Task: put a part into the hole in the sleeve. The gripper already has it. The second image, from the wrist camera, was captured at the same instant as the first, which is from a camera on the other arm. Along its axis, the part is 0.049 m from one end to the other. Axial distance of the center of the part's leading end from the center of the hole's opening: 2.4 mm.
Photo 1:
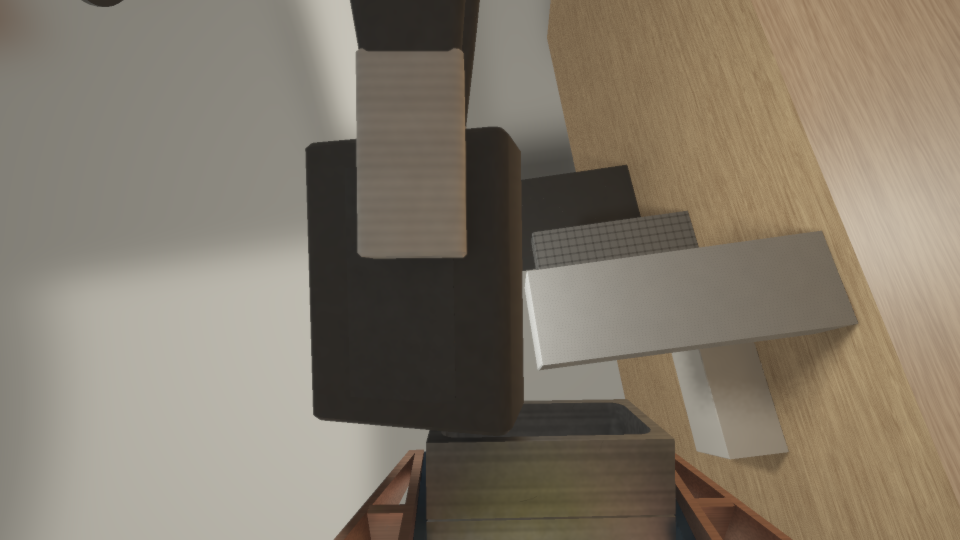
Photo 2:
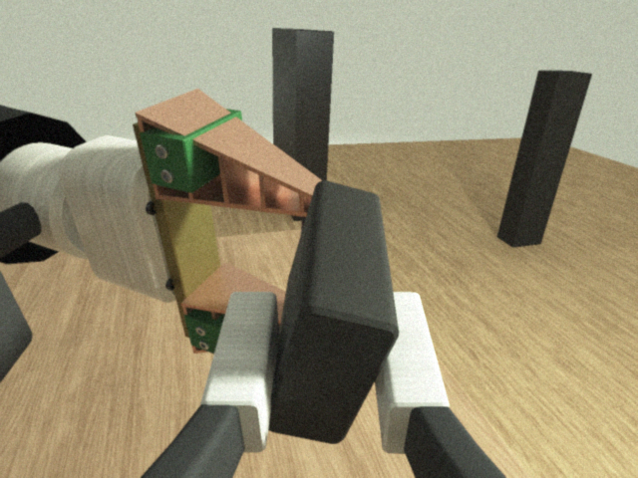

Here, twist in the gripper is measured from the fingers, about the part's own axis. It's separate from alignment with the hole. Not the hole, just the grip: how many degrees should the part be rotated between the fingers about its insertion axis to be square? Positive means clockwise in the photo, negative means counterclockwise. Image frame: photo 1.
-15°
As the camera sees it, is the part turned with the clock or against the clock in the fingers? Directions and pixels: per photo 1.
with
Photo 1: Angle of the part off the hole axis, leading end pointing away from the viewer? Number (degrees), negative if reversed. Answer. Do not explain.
+2
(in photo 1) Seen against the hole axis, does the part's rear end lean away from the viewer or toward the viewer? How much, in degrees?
2 degrees toward
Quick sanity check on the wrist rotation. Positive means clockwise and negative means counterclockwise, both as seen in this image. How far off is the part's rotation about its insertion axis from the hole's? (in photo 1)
15°
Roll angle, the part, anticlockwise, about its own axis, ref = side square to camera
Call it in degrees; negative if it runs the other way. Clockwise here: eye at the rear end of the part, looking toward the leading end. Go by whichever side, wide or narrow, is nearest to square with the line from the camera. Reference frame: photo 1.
-22
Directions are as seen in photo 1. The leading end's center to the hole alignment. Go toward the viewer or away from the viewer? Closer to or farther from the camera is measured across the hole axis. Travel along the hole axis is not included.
away
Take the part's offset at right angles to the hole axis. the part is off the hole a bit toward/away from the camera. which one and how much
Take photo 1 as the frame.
toward, 3 mm
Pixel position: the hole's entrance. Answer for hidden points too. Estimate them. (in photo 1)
[540, 418]
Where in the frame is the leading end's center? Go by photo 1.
[421, 411]
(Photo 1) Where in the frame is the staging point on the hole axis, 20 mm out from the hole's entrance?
[539, 314]
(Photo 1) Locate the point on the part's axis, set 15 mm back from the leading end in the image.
[420, 331]
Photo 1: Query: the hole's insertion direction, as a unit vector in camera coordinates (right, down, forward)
[0.01, 1.00, 0.00]
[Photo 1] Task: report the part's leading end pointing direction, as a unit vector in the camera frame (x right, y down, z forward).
[0.02, 1.00, 0.03]
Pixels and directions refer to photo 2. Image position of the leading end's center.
[331, 241]
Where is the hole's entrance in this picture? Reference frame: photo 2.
[337, 296]
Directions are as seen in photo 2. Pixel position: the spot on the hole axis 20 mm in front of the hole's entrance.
[339, 344]
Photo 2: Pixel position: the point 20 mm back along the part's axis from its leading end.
[328, 287]
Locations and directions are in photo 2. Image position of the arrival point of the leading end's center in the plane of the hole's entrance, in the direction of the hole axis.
[330, 236]
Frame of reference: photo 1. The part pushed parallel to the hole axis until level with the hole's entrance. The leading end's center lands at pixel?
[421, 424]
